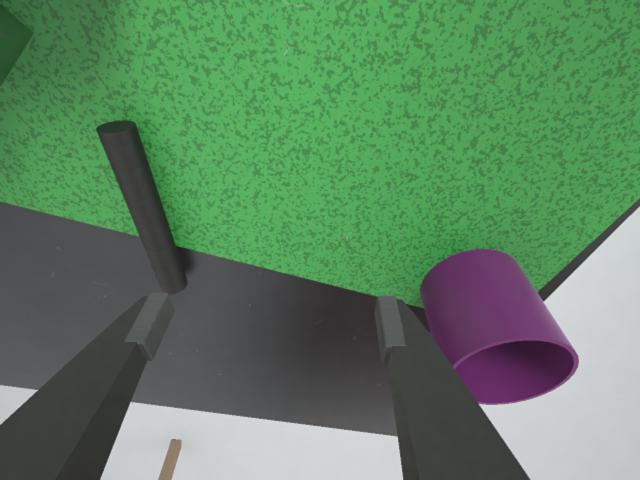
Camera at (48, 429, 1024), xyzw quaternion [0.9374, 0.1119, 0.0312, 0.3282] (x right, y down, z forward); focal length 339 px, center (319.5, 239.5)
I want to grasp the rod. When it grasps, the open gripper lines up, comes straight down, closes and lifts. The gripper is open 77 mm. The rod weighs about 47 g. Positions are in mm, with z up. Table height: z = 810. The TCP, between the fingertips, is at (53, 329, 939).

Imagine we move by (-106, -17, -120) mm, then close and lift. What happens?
It's held firmly, and lifts cleanly.

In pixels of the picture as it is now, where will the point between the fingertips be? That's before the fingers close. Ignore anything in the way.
(129, 150)

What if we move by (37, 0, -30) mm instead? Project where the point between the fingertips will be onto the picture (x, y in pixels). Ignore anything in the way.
(360, 266)

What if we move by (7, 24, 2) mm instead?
(303, 265)
